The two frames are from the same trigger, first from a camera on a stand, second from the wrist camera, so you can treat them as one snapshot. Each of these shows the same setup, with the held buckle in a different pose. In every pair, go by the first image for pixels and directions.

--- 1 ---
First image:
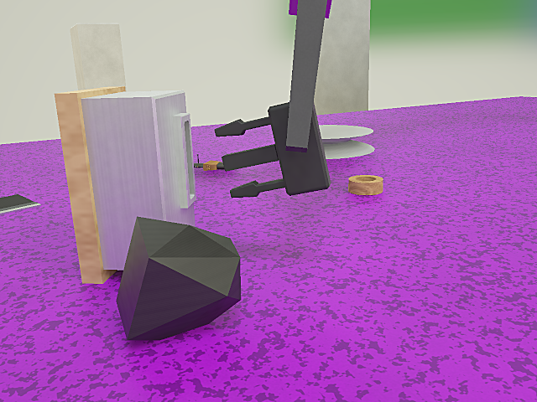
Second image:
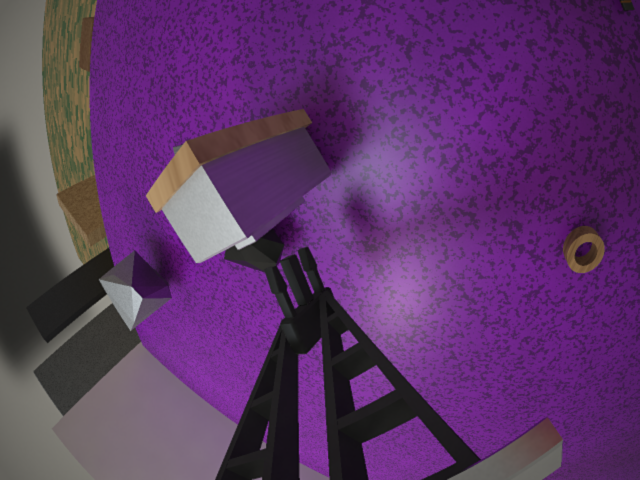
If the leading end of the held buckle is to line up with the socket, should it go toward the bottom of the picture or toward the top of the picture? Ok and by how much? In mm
up, 1.2 mm
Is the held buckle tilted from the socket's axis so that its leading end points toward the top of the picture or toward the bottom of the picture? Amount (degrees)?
down, 11°
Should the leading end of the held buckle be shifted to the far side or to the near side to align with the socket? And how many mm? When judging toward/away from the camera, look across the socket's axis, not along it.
far side, 4.4 mm
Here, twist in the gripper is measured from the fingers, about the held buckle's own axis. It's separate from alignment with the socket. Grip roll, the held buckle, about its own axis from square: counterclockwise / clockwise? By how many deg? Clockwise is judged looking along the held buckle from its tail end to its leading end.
counterclockwise, 25°
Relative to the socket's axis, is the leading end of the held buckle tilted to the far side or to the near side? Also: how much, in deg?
far side, 6°
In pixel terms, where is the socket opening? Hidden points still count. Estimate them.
[189, 160]
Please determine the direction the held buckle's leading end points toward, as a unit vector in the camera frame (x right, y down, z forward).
[-0.95, 0.18, 0.26]

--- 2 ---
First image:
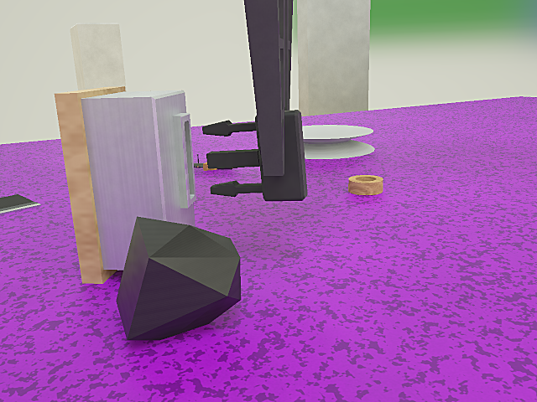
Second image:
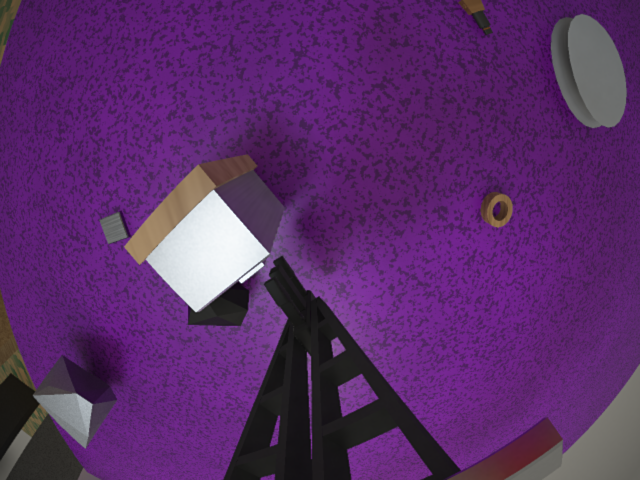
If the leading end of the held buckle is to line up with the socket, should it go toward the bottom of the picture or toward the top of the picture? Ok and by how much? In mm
down, 0.1 mm
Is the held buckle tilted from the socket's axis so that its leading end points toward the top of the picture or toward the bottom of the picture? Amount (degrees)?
down, 2°
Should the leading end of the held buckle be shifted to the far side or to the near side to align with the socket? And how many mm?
near side, 0.4 mm
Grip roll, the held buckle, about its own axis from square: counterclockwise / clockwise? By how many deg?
0°
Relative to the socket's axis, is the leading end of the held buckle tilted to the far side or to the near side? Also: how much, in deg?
far side, 8°
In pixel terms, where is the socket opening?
[189, 160]
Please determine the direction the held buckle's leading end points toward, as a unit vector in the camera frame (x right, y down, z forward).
[-0.96, 0.02, 0.29]

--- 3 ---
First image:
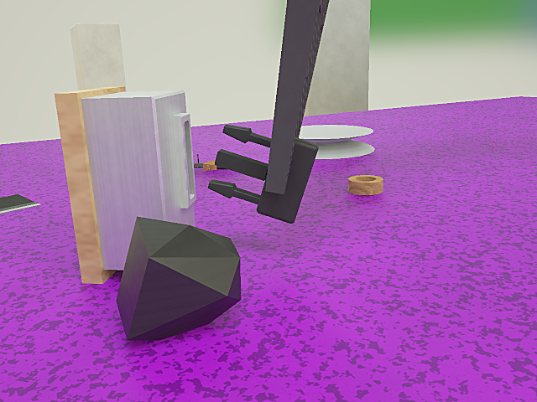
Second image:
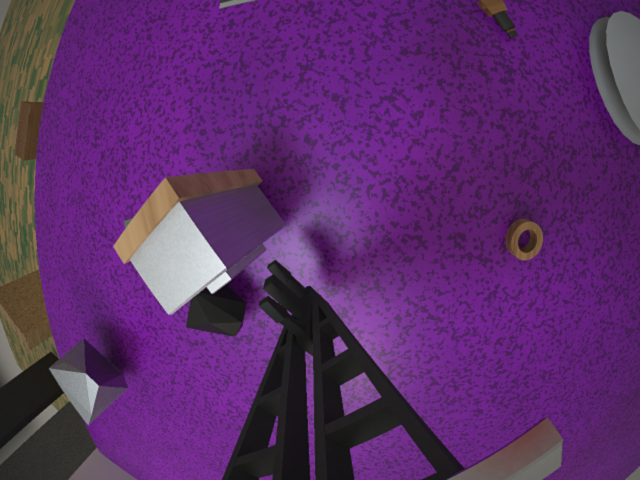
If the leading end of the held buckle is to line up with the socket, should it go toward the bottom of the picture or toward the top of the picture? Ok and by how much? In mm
down, 1.5 mm
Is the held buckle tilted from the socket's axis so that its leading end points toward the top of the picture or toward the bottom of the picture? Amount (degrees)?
up, 18°
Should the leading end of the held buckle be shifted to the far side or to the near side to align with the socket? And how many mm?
near side, 6.5 mm
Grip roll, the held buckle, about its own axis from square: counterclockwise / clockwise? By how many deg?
counterclockwise, 8°
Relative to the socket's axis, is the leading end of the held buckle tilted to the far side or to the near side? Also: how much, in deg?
near side, 4°
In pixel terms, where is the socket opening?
[189, 160]
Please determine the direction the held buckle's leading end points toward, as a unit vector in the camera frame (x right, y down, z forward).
[-0.95, -0.31, 0.05]

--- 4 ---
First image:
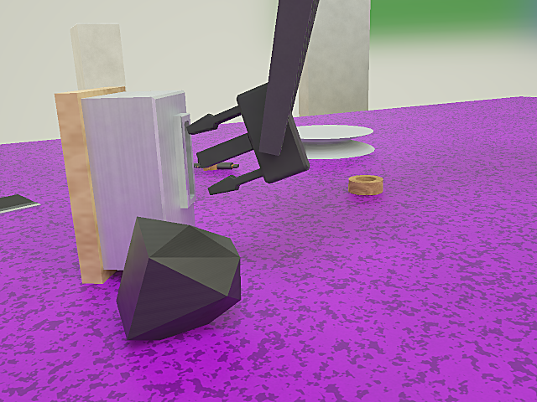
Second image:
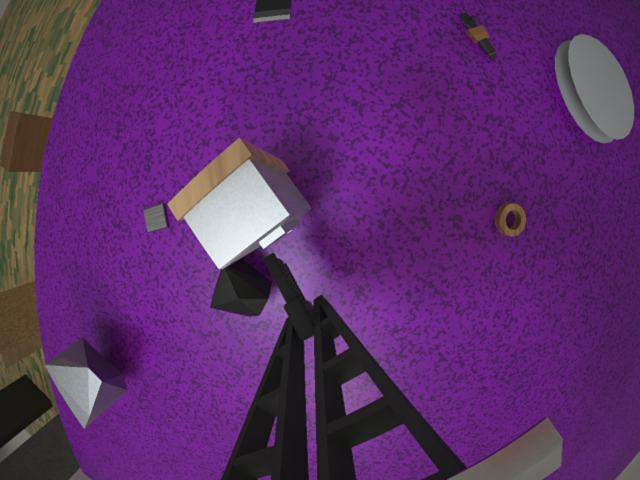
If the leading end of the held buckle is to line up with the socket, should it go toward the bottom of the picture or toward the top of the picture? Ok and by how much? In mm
up, 0.3 mm
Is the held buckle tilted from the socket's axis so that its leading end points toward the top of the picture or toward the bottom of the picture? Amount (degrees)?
down, 20°
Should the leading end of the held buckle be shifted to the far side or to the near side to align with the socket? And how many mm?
far side, 10.7 mm
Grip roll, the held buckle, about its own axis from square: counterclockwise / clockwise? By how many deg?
clockwise, 14°
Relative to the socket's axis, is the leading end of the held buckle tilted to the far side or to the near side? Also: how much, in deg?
far side, 7°
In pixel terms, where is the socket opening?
[189, 160]
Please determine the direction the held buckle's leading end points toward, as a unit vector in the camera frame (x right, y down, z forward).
[-0.91, 0.32, 0.27]

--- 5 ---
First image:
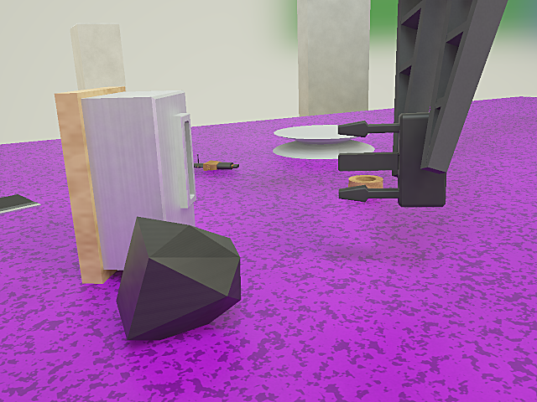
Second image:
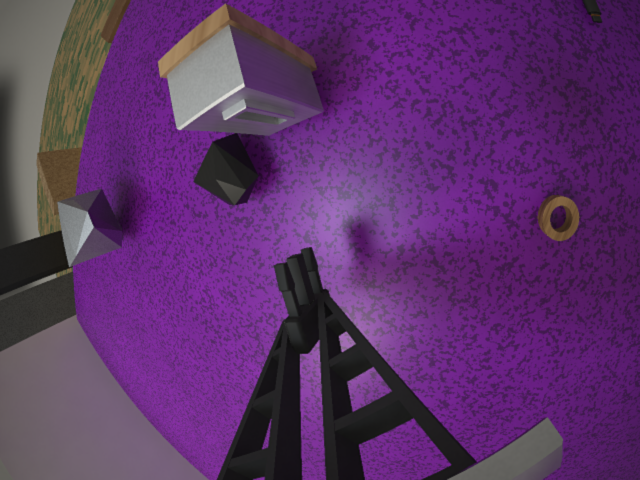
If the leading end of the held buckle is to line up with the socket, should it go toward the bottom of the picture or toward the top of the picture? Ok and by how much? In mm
up, 1.1 mm
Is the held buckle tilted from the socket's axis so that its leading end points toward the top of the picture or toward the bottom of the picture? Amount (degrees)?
down, 1°
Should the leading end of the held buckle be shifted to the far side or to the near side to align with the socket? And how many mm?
far side, 4.6 mm
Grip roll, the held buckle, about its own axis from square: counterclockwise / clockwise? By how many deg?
counterclockwise, 17°
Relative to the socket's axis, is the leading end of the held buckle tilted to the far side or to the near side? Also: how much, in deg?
far side, 2°
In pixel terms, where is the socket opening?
[189, 160]
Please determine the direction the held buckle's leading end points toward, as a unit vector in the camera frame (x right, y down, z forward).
[-0.98, 0.01, 0.18]
